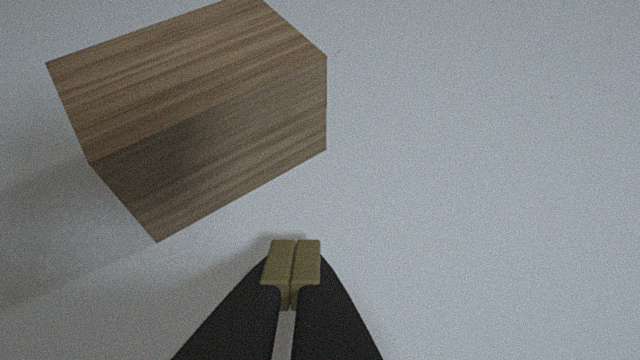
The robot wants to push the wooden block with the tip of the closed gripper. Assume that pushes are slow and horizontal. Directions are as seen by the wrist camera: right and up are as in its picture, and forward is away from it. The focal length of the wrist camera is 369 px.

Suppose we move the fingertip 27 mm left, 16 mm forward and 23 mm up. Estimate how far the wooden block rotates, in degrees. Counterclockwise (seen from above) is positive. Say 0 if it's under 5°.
-15

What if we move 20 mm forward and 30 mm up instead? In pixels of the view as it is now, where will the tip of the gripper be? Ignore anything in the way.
(300, 153)
